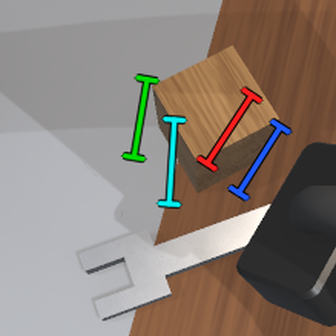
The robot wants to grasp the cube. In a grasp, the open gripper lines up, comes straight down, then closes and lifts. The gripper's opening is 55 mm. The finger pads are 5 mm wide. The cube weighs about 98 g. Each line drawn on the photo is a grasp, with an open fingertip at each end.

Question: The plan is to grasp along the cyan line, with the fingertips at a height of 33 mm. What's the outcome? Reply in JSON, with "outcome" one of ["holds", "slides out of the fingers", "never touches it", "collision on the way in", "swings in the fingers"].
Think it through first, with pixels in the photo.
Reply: Open fingertips: [169, 203] and [174, 119]
Way in: a finger hits the cube at [176, 102].
Answer: {"outcome": "collision on the way in"}
